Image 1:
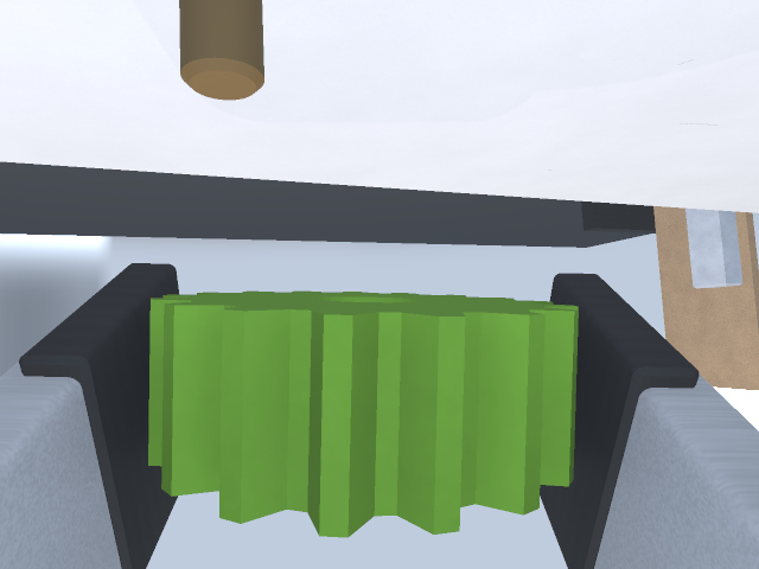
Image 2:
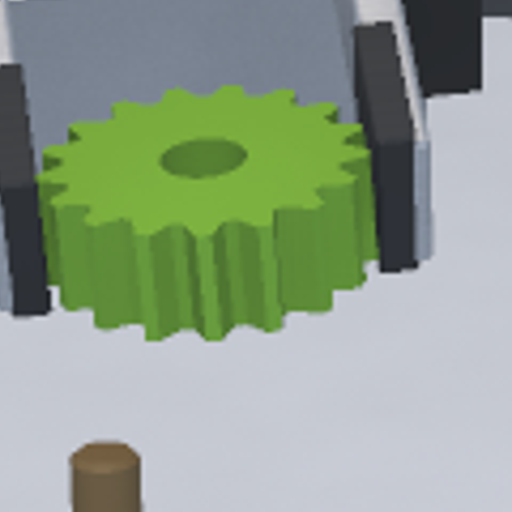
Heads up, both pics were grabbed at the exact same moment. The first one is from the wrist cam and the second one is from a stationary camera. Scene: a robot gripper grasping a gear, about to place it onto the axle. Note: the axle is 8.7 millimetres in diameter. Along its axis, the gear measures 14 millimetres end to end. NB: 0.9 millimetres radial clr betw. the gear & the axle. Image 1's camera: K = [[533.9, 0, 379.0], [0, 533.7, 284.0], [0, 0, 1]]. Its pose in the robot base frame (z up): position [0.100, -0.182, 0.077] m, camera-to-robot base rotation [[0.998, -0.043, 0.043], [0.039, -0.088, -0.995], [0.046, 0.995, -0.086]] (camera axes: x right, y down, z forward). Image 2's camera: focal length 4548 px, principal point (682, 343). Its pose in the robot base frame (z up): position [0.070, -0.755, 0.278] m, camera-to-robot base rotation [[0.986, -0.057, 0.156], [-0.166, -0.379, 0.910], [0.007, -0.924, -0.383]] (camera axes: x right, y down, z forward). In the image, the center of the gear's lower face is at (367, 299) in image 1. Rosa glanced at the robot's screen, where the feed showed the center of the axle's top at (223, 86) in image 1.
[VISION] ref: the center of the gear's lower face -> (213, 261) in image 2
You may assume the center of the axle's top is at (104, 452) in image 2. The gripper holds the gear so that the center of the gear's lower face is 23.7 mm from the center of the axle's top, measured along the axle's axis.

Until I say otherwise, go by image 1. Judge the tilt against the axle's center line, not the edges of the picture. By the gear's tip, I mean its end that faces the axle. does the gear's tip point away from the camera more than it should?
no
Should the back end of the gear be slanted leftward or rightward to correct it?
It should be slanted rightward.
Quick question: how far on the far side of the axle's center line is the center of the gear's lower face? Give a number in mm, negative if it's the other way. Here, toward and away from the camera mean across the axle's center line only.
-3.5
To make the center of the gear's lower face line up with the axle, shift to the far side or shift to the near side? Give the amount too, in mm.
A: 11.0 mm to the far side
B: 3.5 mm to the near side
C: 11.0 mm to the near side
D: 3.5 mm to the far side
D
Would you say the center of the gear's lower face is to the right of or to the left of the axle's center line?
Right
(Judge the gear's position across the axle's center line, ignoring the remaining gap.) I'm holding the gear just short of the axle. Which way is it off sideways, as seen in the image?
Right.
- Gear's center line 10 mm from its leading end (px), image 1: (365, 397)
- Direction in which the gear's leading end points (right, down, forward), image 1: [0.02, -1.00, -0.02]
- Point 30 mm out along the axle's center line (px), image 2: (94, 225)
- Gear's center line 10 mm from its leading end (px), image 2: (206, 189)
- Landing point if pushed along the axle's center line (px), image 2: (219, 439)
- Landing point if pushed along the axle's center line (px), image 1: (357, 74)
